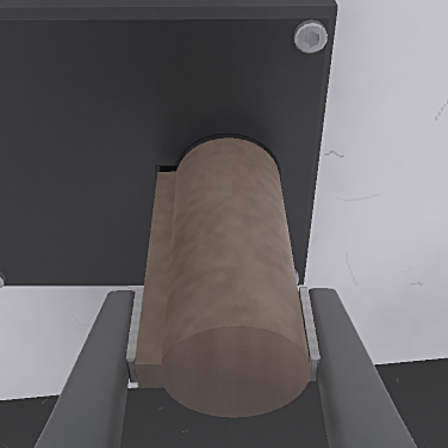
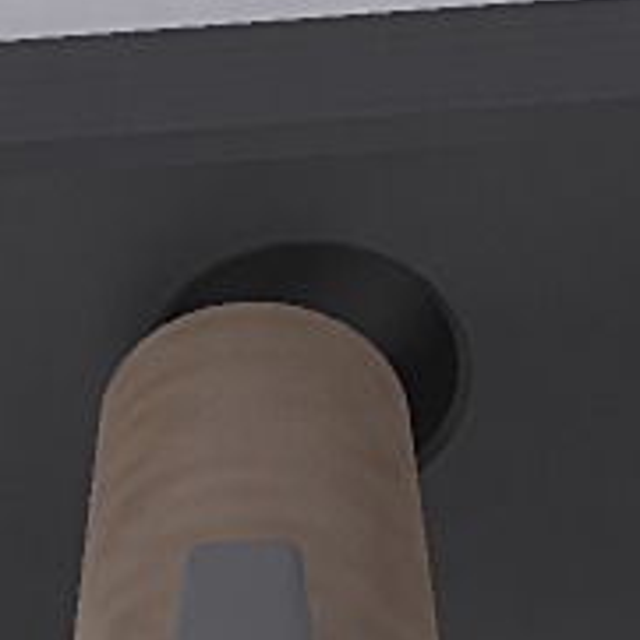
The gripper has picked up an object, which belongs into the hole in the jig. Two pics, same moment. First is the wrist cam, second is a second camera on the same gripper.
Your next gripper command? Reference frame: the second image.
Shift the object 4.1 mm to the right. Then guide it straight in.

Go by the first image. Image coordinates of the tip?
(227, 181)

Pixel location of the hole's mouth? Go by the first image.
(226, 179)

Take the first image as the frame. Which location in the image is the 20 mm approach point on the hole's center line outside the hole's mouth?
(228, 235)

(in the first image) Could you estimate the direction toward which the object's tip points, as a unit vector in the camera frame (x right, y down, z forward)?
[0.00, -0.58, 0.82]

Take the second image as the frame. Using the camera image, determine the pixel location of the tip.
(254, 431)

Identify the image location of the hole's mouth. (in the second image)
(305, 382)

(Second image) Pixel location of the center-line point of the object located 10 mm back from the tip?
(255, 513)

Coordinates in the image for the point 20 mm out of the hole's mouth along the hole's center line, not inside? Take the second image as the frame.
(313, 544)

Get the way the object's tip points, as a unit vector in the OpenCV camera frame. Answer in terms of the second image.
[0.01, -0.57, 0.82]

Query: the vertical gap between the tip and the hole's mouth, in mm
6.2 mm

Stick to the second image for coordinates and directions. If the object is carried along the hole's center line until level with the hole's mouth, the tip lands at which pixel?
(254, 385)

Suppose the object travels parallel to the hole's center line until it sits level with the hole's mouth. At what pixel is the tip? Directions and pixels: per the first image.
(226, 165)

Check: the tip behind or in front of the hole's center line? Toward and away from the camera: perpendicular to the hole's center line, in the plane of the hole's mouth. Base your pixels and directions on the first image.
in front

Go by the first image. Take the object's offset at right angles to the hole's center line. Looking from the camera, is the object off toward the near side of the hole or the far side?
Near side
